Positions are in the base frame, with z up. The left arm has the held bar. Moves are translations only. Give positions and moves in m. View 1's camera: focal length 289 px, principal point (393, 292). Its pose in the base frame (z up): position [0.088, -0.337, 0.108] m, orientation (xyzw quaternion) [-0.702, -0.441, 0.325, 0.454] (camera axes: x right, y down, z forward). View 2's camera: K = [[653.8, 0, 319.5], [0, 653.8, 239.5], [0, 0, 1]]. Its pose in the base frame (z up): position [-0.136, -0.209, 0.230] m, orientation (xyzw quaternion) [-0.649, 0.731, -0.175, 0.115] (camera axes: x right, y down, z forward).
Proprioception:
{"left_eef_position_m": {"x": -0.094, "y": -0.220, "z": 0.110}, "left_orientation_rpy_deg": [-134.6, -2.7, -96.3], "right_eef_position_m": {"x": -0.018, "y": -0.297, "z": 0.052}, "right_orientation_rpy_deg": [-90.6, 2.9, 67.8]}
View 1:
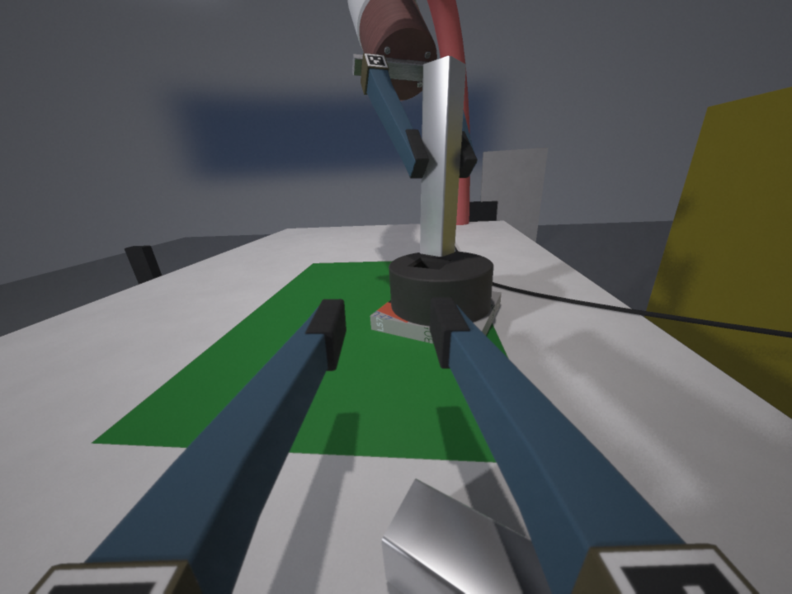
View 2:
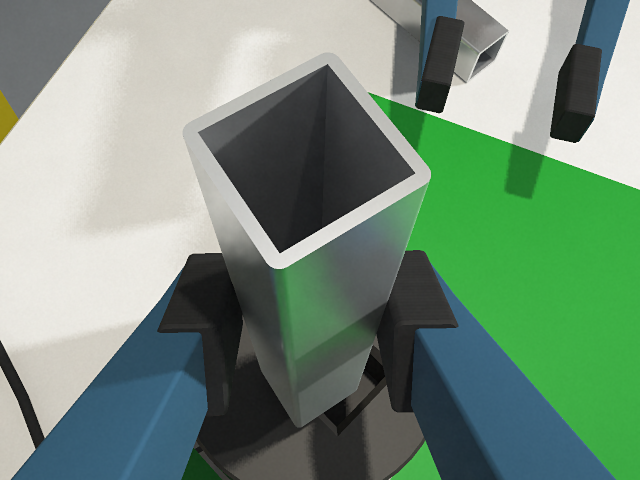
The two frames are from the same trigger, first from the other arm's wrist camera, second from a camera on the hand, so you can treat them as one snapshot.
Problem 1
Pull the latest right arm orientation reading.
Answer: [-90.6, 2.9, 67.8]
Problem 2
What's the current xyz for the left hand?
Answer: {"x": -0.094, "y": -0.220, "z": 0.110}
